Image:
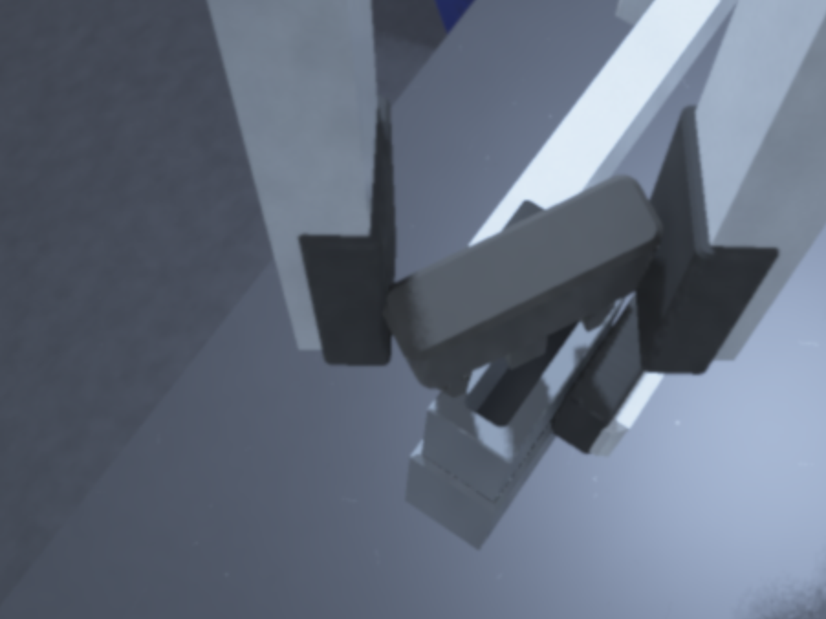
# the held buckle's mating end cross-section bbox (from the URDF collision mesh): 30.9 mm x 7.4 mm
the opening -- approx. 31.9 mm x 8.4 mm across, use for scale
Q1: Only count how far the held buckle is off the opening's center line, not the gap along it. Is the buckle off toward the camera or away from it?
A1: toward
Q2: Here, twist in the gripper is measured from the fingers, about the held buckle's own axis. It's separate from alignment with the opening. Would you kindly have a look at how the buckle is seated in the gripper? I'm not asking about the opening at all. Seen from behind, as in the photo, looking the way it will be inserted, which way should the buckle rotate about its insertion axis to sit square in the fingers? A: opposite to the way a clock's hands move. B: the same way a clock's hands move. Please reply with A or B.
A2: B
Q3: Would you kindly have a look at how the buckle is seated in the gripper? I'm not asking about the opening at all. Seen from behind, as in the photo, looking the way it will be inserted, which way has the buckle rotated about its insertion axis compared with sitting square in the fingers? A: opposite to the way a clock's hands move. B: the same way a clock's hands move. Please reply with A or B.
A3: A
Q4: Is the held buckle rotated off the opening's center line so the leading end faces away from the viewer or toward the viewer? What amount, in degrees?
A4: 15° away
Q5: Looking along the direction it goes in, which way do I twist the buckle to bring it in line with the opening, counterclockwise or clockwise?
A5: Twist it 30° counterclockwise.
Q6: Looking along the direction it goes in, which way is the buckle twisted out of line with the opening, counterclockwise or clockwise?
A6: It's twisted 30° clockwise out of line.
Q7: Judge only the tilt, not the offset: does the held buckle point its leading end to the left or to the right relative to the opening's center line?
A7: Right
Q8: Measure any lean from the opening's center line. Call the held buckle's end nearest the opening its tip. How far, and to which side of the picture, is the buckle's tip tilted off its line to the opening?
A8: 3° to the right
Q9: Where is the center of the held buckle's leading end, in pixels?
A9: [517, 342]
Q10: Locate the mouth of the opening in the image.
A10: [533, 346]
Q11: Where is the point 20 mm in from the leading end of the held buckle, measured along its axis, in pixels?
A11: [519, 313]
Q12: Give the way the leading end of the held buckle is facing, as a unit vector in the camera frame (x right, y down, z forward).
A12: [0.06, 0.15, 0.99]
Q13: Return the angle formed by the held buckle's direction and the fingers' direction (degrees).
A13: 16
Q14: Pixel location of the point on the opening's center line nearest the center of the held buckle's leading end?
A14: [536, 336]
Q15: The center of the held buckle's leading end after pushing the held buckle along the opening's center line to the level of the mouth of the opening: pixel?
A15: [514, 351]
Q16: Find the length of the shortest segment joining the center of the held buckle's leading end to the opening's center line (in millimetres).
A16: 3.4
